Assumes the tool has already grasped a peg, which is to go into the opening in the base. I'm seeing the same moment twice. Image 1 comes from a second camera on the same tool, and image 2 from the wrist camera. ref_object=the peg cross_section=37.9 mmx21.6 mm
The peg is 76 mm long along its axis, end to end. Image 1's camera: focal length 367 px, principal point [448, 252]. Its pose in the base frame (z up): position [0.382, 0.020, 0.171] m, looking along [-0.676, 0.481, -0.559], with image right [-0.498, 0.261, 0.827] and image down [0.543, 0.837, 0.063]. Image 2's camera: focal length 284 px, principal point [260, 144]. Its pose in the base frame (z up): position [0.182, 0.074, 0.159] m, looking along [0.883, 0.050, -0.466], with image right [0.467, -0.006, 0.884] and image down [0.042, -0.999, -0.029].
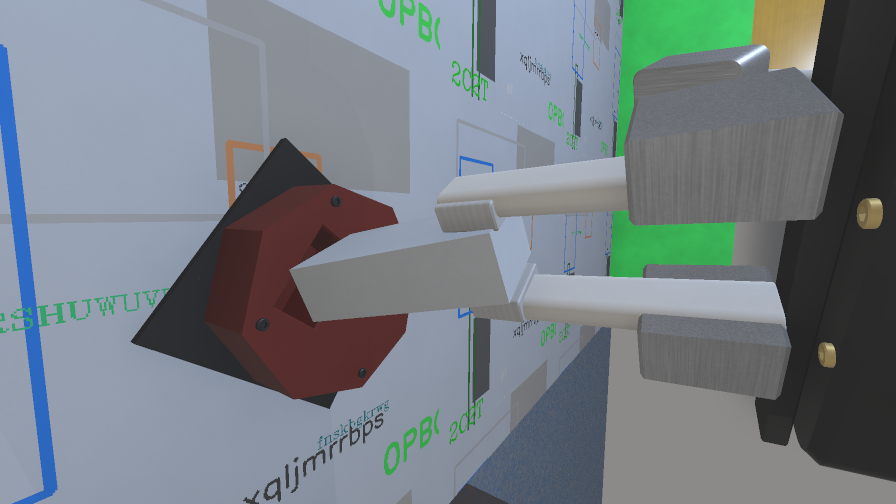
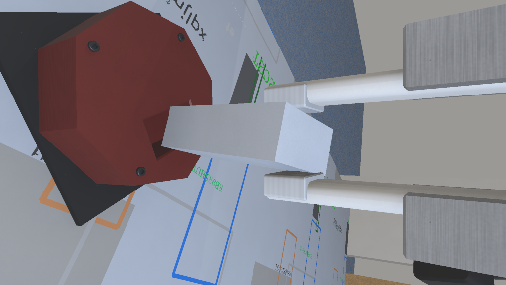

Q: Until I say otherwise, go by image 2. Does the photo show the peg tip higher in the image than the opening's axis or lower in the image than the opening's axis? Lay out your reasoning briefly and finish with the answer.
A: Leading end at [194, 134], opening at [174, 127]
Gap along the axis ≈ 14.1 mm
Pushed straight in, it lands at [176, 135]
Its miss has a component of 8.1 px down in the image
Scale that way ≈ 1.67 px/mm
Offset = 8.1 / 1.67 = 4.9 mm
Answer: Lower

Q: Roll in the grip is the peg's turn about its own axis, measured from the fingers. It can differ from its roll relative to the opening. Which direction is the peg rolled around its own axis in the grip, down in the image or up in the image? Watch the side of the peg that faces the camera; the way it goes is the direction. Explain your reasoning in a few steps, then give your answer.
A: Across its leading end, its midline runs from [190, 153] to [198, 116]
Square in the fingers, that would run from [193, 153] to [195, 116]
So it's rolled about 13° up in the image
Answer: Up

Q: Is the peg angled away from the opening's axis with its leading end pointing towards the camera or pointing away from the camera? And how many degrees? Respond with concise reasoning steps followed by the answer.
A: If it were straight, the peg would be seen about 49° from end-on
It's seen about 36° from end-on
Its tail end leans 49 - 36 = 13° towards the camera, so its leading end points away from the camera
Answer: Away, 13°

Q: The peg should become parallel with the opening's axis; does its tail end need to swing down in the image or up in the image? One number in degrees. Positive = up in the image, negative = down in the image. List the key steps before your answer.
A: Leading end at [194, 134]
50 mm back along its center line: [259, 139]
If it were straight, that would be at [273, 130]
The difference has a component of 7.6 px down in the image
At about 2.09 px/mm, that's 7.6 / 2.09 = 3.6 mm
Its tail end leans asin(3.6 / 50) = 4° that way, so its leading end points up in the image
Answer: 4

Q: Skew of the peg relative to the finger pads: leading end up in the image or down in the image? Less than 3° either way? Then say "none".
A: Up

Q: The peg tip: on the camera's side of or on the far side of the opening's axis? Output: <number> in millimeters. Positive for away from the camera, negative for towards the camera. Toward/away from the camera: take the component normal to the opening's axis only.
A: 0.7

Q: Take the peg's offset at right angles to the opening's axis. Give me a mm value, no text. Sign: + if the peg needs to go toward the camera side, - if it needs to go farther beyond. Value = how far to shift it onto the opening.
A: 0.7

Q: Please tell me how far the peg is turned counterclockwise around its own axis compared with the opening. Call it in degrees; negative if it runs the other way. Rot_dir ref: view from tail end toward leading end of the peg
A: -35

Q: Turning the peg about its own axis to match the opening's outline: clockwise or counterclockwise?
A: Counterclockwise
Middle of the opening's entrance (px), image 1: [319, 278]
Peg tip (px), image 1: [333, 274]
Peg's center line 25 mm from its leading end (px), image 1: [383, 265]
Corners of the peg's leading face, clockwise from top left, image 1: [289, 269], [350, 234], [368, 277], [313, 322]
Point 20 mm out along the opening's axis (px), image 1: [350, 283]
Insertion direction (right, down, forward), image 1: [-0.83, -0.06, 0.56]
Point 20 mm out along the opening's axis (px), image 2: [201, 125]
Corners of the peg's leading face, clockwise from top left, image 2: [170, 106], [222, 125], [215, 159], [161, 146]
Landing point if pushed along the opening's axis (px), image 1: [312, 270]
